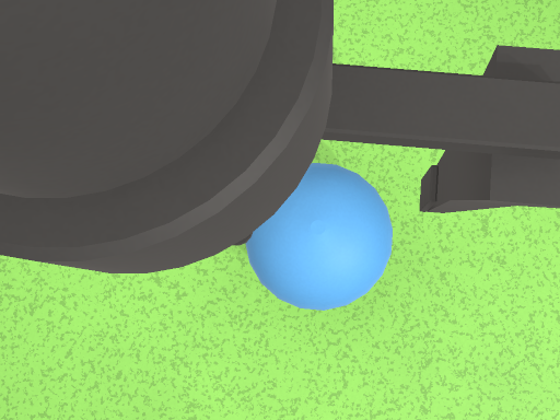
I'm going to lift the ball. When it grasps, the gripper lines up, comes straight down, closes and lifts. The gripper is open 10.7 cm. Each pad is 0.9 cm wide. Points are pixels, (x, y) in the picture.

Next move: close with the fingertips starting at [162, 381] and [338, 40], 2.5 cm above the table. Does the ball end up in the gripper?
No
